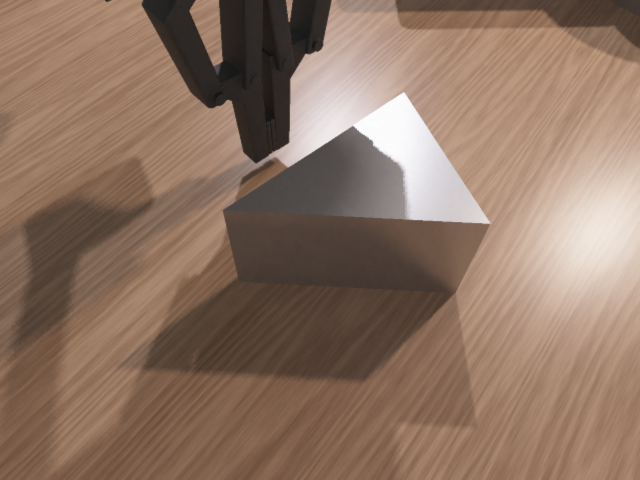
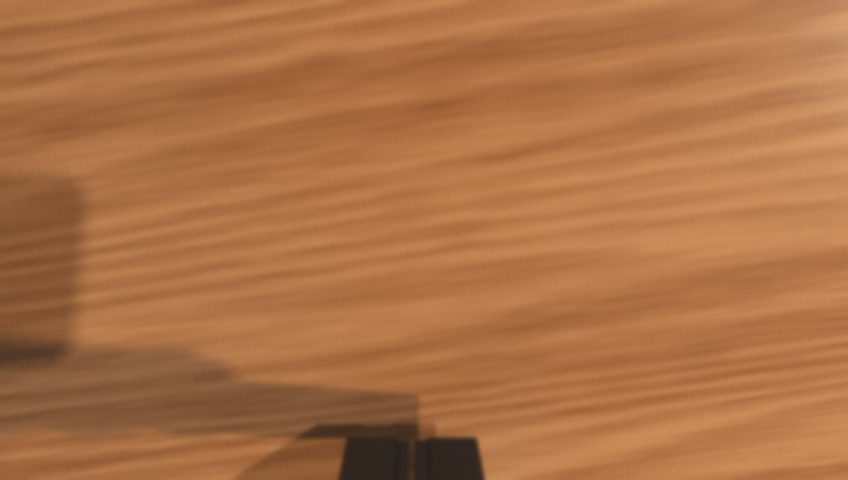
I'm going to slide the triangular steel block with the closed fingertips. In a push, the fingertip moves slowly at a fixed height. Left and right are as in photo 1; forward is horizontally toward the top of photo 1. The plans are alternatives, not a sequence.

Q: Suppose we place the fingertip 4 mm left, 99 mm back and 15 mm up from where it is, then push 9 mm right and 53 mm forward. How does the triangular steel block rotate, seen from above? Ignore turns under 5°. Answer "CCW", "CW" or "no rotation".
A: CW

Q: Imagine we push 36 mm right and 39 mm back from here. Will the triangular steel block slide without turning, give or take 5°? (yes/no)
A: yes

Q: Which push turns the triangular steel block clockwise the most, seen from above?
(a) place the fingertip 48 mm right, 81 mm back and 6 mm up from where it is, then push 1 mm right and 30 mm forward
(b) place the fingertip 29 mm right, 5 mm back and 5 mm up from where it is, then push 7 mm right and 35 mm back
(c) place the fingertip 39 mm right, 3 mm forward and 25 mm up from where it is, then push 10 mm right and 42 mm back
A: (c)

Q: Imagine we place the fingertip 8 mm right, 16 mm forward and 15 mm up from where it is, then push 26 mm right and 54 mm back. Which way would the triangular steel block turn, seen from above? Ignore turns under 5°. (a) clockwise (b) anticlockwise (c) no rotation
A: c

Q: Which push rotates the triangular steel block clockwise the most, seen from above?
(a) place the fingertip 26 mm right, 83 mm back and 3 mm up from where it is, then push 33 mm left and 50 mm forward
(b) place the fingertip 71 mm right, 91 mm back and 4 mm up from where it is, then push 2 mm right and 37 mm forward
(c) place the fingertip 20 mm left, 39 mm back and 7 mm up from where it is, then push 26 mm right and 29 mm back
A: (a)

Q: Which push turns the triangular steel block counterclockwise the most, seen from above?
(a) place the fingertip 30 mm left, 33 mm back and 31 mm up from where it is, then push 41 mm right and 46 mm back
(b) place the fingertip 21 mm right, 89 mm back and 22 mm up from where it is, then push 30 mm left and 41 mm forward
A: (a)
